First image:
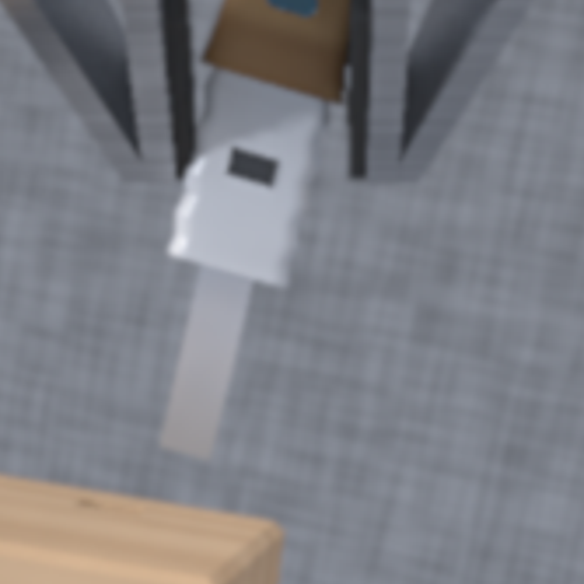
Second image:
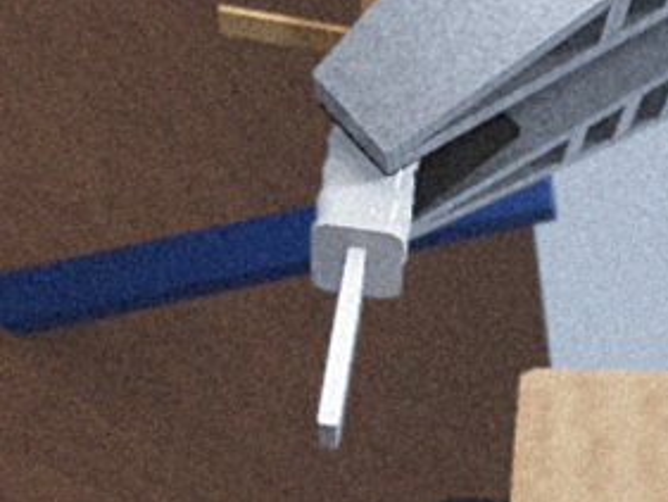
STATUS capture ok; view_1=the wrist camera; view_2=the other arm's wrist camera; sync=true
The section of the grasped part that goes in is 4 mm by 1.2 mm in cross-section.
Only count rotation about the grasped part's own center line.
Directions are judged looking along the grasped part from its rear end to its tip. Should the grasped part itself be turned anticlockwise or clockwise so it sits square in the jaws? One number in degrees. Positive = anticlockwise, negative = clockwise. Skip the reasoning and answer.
-1
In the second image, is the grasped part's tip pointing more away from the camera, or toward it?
toward
